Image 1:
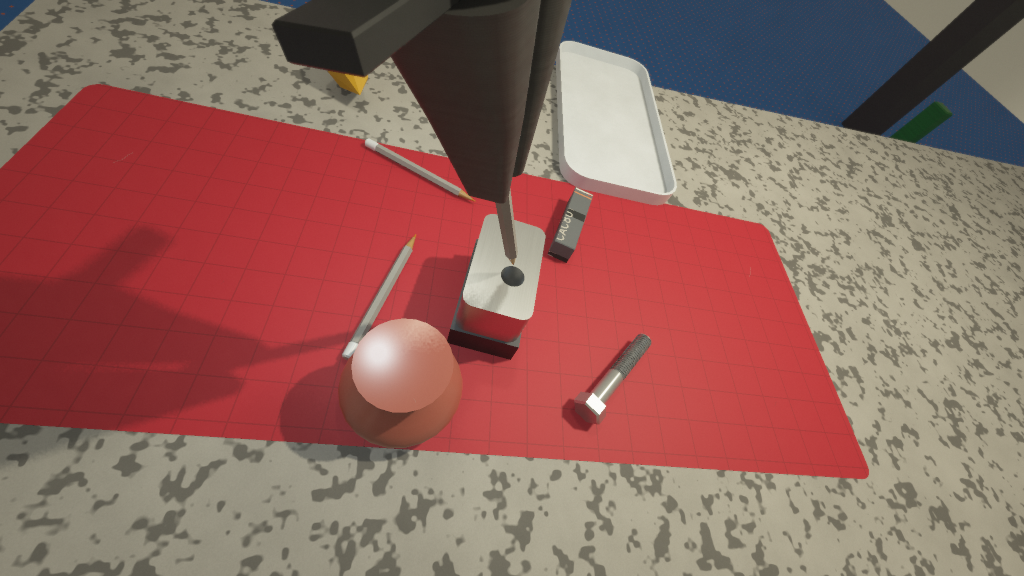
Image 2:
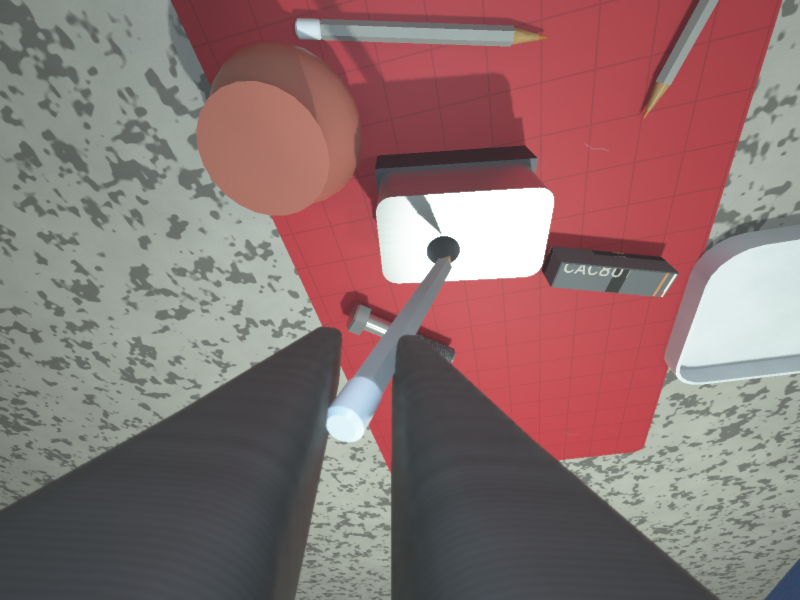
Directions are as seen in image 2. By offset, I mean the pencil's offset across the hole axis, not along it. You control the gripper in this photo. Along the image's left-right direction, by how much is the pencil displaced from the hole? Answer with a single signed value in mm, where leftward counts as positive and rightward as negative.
-2 mm

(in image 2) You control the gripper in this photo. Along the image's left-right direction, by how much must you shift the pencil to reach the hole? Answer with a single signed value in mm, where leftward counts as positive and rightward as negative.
+2 mm

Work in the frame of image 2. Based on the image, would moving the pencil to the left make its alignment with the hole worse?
No

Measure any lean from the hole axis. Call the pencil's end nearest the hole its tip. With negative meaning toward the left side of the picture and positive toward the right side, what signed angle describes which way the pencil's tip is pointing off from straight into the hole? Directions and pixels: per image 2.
+12°

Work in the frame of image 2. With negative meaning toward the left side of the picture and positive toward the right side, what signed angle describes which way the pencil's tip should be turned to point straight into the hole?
-12°

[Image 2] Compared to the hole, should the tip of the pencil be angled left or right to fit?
Left.

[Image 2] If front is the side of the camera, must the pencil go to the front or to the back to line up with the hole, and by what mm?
To the back, 2 mm.

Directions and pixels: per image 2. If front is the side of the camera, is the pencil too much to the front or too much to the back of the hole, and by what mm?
Too much to the front, 2 mm.

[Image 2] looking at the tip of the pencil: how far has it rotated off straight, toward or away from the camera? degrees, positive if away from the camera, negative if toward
+18°
